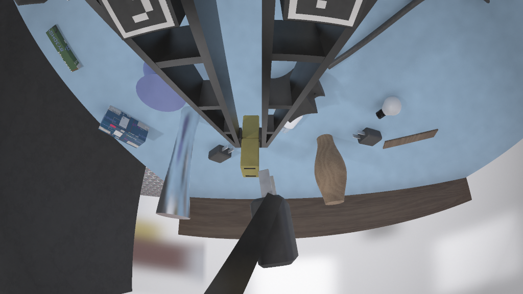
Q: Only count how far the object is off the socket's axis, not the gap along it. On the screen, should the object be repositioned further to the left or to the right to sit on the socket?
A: It should be repositioned further to the left.

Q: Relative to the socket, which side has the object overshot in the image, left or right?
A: Right

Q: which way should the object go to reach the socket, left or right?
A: left

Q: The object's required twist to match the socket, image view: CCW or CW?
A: CW

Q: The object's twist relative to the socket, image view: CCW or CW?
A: CCW

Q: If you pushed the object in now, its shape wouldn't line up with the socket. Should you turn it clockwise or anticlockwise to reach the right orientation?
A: Turn it clockwise.

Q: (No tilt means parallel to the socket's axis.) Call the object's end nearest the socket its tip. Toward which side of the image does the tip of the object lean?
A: Left

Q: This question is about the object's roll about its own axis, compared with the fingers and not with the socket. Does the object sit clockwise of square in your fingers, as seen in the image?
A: No
